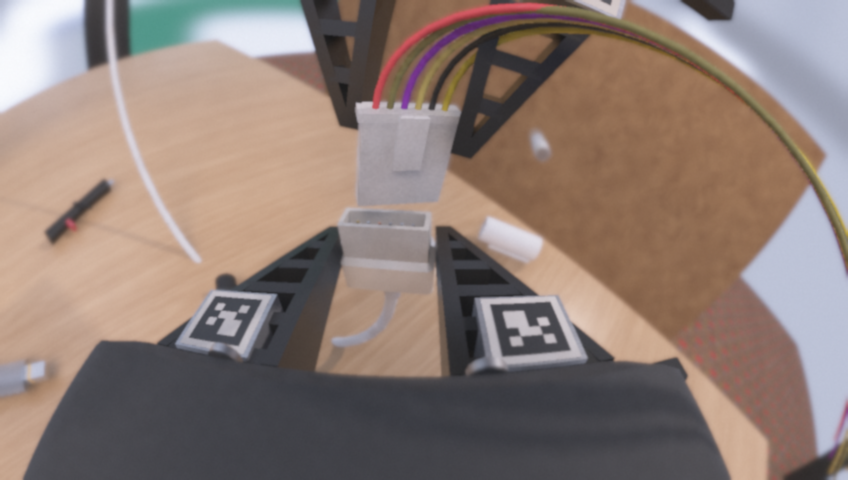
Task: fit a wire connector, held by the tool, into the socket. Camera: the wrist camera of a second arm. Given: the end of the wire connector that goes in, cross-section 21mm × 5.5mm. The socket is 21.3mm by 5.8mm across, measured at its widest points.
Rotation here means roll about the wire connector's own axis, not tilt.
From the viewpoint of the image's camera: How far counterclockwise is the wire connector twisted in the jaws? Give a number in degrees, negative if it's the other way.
28.5
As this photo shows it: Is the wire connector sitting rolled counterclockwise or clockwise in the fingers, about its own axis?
counterclockwise
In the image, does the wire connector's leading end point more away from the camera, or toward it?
away
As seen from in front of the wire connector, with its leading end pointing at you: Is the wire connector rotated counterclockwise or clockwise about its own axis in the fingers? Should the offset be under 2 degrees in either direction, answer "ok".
clockwise
